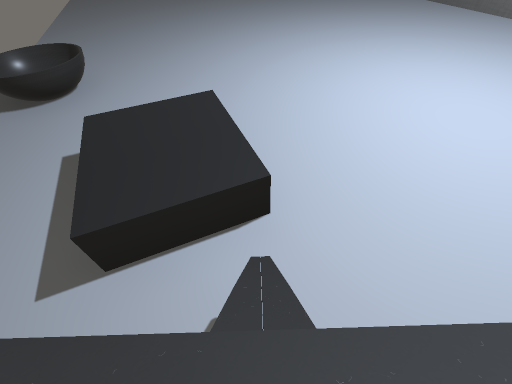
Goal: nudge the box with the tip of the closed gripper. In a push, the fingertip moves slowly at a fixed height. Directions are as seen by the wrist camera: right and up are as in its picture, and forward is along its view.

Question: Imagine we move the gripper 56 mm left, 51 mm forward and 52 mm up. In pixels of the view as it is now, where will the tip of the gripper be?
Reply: [187, 176]

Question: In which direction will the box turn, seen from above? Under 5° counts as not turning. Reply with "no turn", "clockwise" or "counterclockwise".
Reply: no turn

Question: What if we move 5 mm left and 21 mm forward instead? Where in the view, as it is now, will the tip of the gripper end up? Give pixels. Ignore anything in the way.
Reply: [252, 252]

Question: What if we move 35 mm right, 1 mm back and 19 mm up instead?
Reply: [321, 229]
